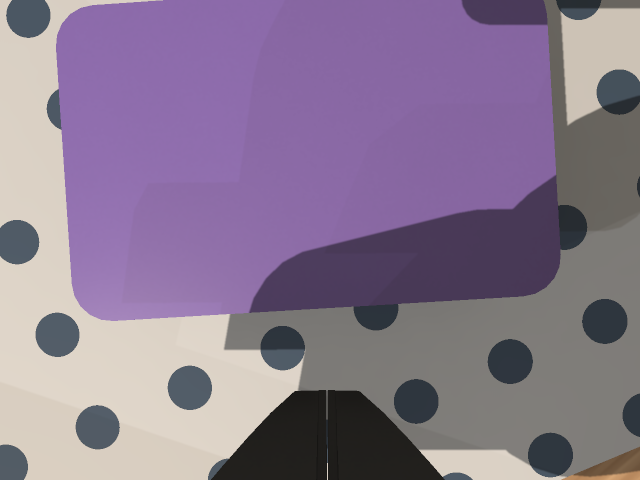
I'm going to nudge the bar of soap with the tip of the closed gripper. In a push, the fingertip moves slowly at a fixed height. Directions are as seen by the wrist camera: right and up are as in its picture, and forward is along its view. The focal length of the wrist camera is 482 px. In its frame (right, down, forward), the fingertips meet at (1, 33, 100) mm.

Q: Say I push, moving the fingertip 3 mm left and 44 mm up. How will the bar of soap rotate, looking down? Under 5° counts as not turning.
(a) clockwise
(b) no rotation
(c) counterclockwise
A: b
